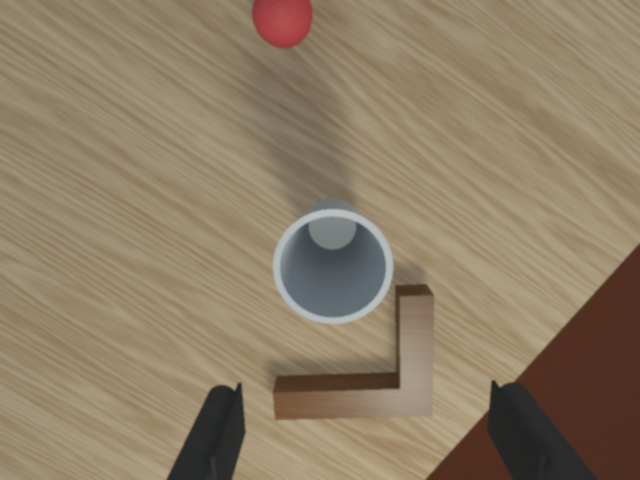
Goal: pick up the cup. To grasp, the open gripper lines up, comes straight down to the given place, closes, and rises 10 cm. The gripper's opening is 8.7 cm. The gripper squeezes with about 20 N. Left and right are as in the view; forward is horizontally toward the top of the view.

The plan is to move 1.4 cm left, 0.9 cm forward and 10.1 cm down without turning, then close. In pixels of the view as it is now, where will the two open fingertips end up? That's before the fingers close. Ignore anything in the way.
(255, 285) and (401, 283)

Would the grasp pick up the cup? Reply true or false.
true
